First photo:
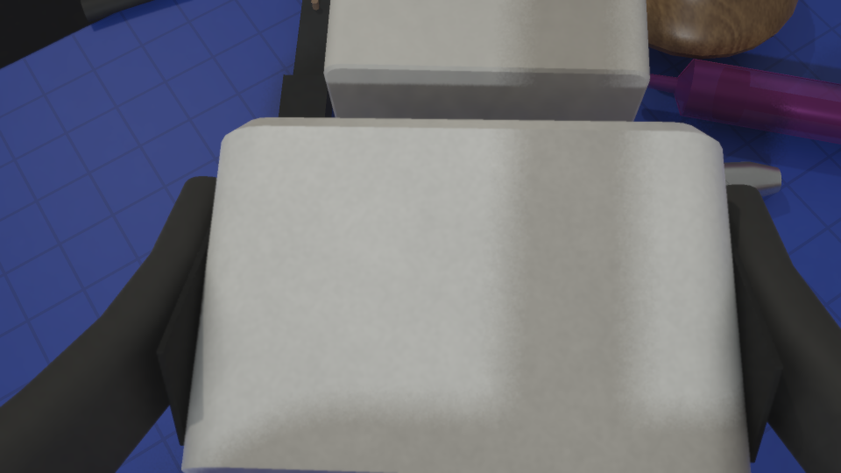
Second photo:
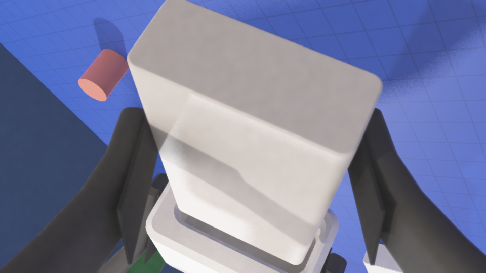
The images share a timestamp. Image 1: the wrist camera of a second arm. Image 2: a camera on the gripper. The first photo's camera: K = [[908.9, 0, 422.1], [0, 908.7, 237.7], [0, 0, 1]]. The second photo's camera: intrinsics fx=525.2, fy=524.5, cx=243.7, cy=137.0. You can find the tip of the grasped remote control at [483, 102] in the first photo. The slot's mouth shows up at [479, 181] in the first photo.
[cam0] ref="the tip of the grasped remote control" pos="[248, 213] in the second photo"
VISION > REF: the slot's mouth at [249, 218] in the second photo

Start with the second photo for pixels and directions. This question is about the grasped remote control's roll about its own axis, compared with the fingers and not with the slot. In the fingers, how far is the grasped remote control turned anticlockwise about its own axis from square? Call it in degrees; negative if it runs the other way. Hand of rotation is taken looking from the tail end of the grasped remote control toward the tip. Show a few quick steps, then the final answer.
Across its tip, its midline runs from [189, 185] to [309, 242]
Square in the fingers, that would run from [181, 212] to [314, 213]
So it's rolled about 25° clockwise
Answer: -25
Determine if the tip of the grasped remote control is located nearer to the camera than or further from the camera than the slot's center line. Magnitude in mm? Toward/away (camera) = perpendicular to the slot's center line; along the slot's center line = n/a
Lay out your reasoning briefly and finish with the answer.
The second photo: tip at [248, 213], slot at [249, 218]
The first photo: tip at [483, 102], slot at [479, 181]
Let g be the gap along the axis, d the offset away from the second photo's camera, and s the offset to the right in the second photo
s ≈ -0.4 mm
In the second photo it looks 1.6 mm out along the axis: 0.29 g + 0.96 d = 1.6
In the first photo it looks 11.3 mm out along the axis: 0.91 g - 0.36 d - 0.18 s = 11.3
Solving: g = 11.6 mm, d = -1.8 mm
Answer: 1.8 mm nearer
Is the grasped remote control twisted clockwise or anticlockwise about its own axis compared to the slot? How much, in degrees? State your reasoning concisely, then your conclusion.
Across its tip, its midline runs from [189, 185] to [309, 242]
Matched to the slot, that would run from [189, 185] to [309, 242]
So it's rolled about 0°
Answer: 0 degrees
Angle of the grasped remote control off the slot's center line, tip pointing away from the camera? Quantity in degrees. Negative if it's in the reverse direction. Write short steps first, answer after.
Tip at [248, 213]
50 mm back along its center line: [250, 151]
If it were straight, that would be at [248, 150]
The difference has a component of 0.6 px nearer to the camera
At about 3.76 px/mm, that's 0.6 / 3.76 = 0.2 mm
Its tail end leans asin(0.2 / 50) = 0° that way
Answer: 0
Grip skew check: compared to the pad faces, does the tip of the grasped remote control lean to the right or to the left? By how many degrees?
1 degree left
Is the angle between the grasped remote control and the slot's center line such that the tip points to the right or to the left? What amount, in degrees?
1 degree left
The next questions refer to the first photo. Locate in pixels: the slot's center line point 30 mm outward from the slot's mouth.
[482, 1]
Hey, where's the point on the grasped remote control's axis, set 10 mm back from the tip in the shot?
[485, 42]
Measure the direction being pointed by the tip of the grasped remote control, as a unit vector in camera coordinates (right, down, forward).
[-0.04, 0.94, -0.35]
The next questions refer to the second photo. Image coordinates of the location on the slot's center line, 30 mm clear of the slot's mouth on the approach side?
[249, 188]
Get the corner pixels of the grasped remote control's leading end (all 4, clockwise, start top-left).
[201, 164], [319, 218], [299, 266], [176, 207]
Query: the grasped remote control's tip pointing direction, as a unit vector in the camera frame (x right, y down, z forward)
[0.00, 0.43, 0.90]
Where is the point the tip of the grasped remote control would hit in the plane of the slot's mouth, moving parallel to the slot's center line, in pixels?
[248, 223]
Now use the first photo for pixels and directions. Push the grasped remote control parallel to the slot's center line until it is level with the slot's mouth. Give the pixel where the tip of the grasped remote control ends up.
[483, 176]
